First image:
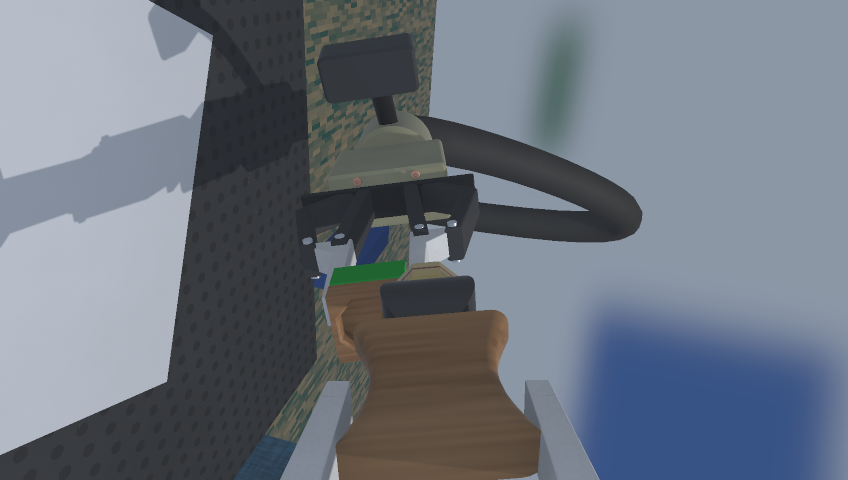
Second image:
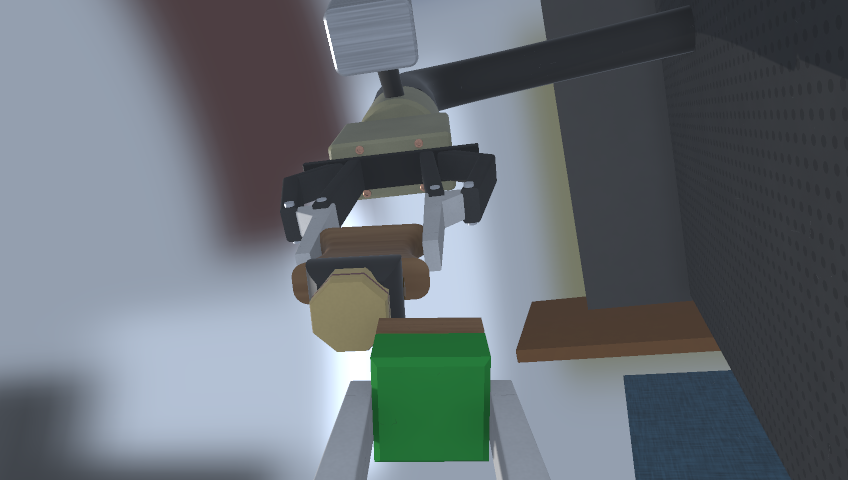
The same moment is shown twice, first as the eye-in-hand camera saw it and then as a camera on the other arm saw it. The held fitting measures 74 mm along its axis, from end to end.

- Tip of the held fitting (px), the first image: [428, 289]
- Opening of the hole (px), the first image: [370, 326]
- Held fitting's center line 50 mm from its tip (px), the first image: [434, 383]
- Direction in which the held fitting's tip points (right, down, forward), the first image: [-0.02, -0.38, 0.93]
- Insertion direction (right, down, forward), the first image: [-0.01, -0.39, 0.92]
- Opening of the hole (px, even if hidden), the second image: [430, 364]
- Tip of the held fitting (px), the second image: [348, 317]
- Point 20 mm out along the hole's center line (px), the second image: [430, 333]
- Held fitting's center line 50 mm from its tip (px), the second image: [367, 261]
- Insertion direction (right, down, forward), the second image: [-0.01, 0.25, -0.97]
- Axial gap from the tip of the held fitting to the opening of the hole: 1.7 mm
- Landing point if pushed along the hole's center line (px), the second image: [348, 320]
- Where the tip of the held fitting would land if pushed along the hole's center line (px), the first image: [428, 286]
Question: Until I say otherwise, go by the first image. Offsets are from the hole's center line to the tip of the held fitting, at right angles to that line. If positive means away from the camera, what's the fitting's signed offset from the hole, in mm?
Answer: -16.8 mm
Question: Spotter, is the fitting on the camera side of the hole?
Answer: Yes
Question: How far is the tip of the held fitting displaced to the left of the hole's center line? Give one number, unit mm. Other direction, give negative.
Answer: -18.8
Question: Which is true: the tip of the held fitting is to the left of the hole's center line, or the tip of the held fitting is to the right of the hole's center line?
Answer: Right
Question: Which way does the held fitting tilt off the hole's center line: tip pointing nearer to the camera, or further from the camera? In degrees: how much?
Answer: Further, 1°
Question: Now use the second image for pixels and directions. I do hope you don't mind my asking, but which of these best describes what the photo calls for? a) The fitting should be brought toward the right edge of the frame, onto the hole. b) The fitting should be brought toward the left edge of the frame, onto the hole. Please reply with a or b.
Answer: a
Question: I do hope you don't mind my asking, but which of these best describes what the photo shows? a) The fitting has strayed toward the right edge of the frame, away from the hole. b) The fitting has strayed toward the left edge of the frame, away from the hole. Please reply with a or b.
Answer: b
